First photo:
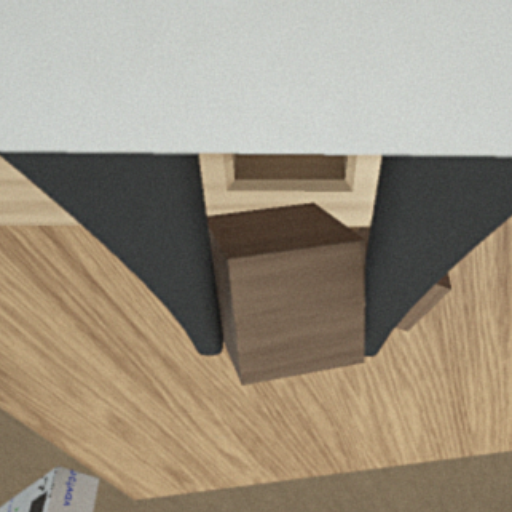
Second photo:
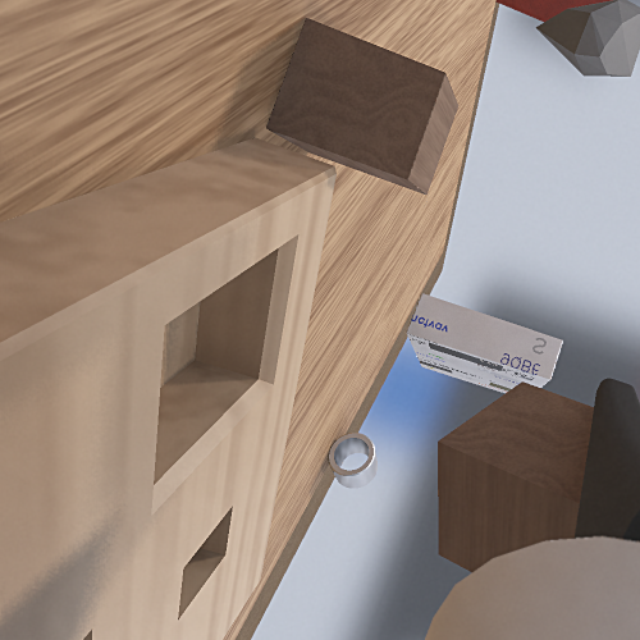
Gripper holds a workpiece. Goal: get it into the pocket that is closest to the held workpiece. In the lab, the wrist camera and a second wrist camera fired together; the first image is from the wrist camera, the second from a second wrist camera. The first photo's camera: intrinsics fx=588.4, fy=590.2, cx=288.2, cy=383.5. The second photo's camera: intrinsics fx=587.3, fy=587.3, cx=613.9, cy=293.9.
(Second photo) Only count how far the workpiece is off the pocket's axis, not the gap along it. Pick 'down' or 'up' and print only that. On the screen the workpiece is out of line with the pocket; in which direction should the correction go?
up

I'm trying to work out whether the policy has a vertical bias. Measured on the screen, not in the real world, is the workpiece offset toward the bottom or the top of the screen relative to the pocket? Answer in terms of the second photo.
Bottom

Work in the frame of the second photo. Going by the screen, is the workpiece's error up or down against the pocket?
The error is down on the screen.

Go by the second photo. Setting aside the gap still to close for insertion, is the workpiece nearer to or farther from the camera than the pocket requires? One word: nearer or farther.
farther

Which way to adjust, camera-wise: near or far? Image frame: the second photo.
Near.

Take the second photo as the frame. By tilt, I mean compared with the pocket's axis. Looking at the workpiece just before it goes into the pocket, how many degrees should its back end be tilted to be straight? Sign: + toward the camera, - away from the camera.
-31°

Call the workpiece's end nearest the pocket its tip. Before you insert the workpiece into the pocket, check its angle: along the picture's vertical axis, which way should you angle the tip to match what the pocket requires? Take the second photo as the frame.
Down
